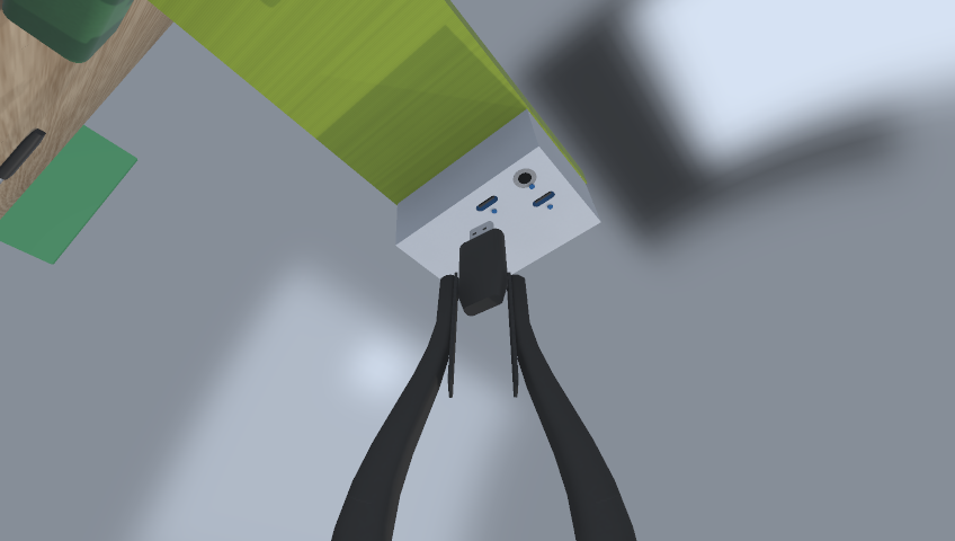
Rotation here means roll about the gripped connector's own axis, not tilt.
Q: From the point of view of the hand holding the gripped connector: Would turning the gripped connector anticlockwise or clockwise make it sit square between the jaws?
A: clockwise
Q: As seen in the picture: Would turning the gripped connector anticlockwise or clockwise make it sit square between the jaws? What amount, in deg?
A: 31° clockwise
